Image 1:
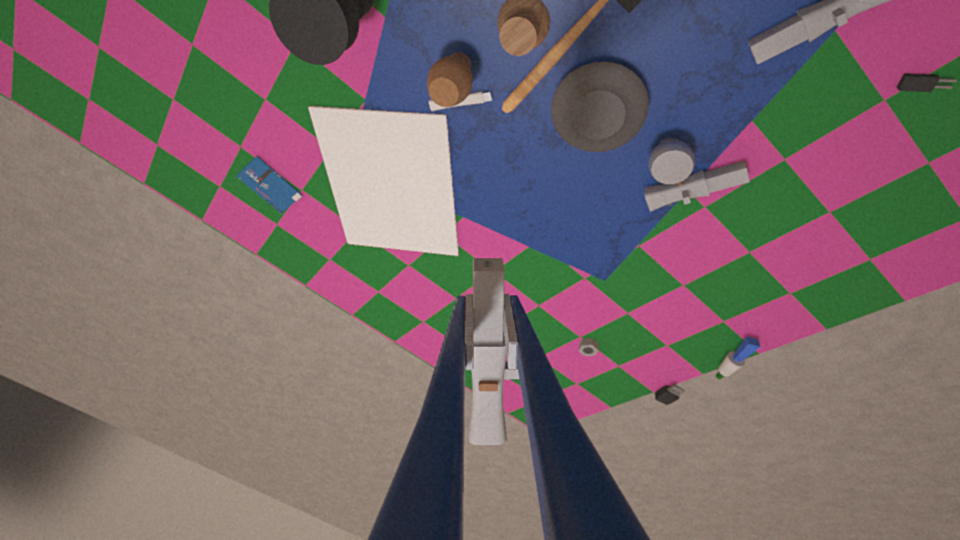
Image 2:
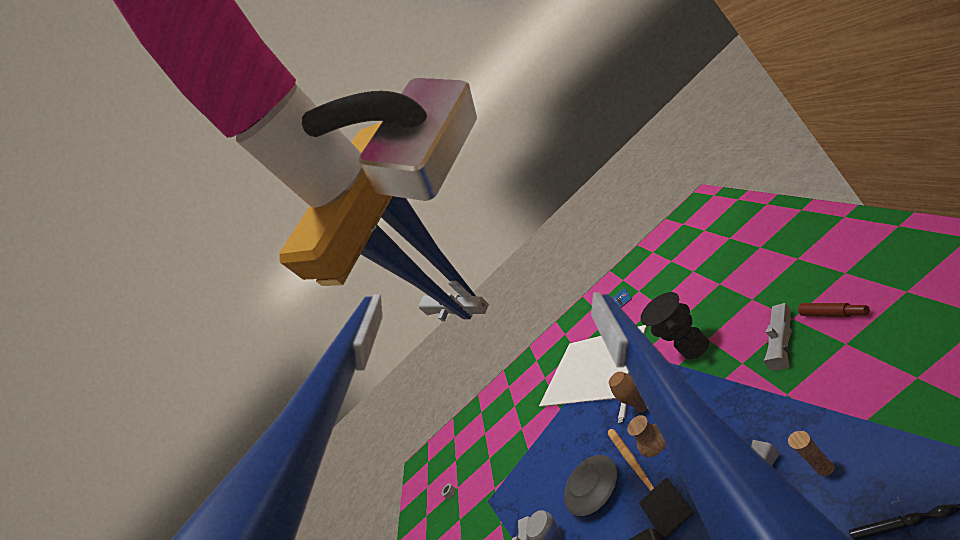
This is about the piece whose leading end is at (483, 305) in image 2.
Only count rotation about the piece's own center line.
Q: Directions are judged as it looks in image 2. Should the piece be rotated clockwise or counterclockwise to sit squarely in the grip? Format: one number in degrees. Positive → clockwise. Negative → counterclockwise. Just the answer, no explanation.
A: -1
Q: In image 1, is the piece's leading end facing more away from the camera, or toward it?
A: Toward
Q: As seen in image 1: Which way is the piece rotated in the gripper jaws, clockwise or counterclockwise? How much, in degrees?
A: Clockwise, 1 degree
